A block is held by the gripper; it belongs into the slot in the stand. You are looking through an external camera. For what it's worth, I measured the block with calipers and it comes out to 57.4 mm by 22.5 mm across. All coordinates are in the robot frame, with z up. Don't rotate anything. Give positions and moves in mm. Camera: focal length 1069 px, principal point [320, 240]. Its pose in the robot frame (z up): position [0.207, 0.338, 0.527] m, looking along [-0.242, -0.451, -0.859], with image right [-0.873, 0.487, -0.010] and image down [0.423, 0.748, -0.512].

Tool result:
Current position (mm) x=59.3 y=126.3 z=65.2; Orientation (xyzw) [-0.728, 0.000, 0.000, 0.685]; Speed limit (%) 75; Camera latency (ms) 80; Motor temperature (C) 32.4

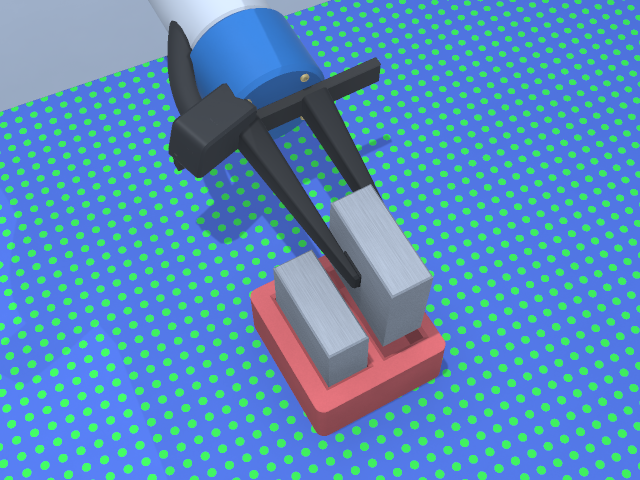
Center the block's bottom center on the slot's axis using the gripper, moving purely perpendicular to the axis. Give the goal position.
x=58.2 y=127.5 z=65.2
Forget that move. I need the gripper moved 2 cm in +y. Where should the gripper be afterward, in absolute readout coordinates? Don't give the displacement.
x=59.3 y=146.3 z=65.2
